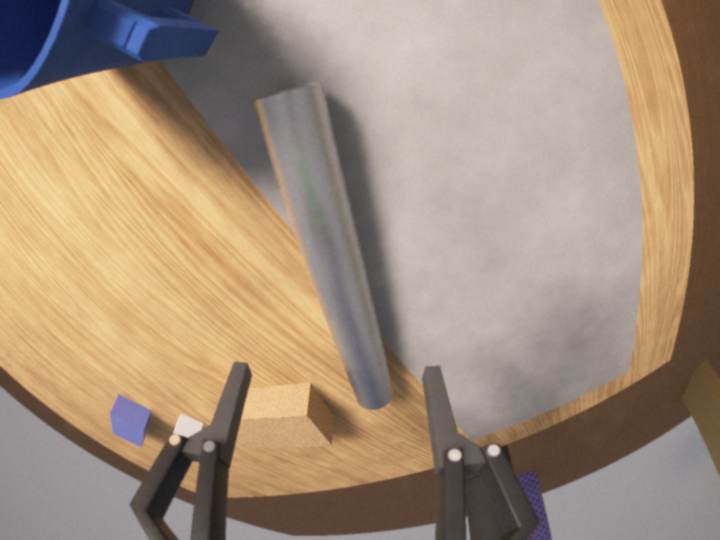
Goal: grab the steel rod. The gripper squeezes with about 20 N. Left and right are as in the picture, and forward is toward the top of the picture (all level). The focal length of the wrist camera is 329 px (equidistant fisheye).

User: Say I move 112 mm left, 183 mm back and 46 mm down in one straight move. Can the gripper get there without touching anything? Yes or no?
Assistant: No
